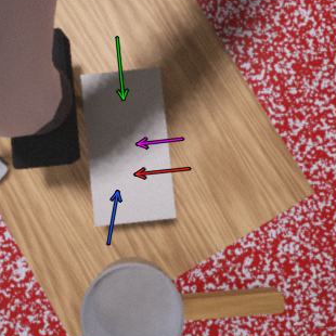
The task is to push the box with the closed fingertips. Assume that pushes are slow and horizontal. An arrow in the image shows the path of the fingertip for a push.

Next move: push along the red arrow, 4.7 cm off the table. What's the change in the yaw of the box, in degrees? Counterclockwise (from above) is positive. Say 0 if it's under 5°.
-24
